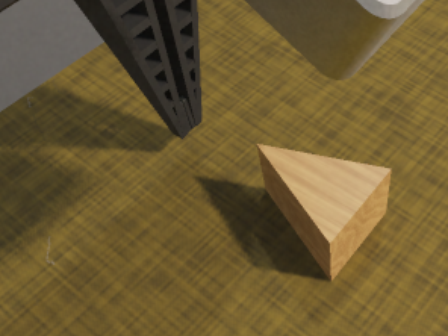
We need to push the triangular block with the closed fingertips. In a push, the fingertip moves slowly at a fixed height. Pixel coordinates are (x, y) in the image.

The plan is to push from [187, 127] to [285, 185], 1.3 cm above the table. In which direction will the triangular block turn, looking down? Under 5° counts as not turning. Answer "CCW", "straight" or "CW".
straight
